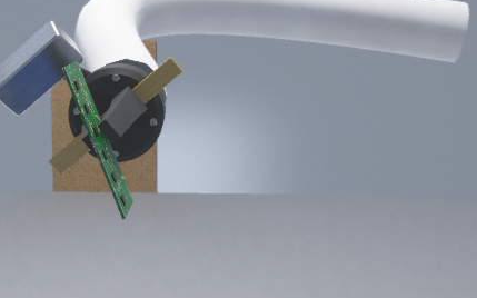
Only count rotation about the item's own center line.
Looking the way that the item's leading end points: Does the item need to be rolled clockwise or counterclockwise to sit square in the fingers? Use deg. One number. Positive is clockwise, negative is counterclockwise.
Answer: +19

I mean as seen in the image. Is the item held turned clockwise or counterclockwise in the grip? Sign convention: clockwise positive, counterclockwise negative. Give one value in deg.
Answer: +19

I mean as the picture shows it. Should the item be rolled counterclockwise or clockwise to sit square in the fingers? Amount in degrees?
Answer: Counterclockwise, 19°
